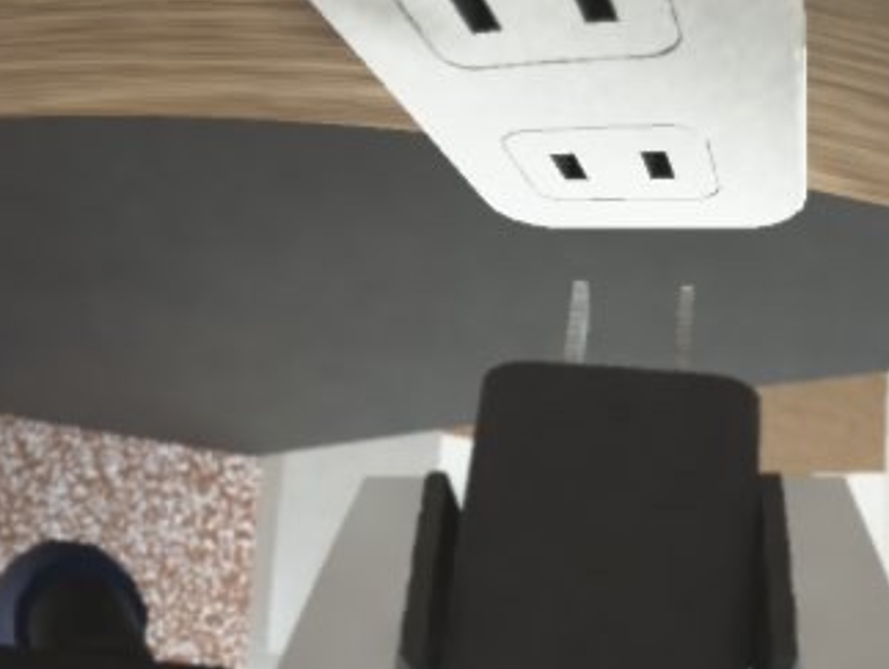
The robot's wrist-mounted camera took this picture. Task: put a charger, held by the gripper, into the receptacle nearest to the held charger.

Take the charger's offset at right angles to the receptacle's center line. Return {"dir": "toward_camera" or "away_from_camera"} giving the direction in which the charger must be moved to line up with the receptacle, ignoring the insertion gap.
{"dir": "away_from_camera"}

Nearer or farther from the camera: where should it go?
farther

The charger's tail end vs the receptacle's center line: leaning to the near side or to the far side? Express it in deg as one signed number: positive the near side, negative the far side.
12

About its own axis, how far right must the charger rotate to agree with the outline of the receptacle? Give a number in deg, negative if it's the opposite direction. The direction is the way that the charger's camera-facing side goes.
-10

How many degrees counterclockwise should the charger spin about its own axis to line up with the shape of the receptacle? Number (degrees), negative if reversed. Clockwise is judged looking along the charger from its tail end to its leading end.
10

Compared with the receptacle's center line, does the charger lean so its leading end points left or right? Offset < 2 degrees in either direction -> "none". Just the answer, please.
none
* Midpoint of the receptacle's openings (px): (613, 166)
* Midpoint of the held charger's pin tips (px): (634, 295)
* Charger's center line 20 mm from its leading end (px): (618, 448)
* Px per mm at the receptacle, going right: 7.2
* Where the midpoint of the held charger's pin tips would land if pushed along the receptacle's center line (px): (648, 140)
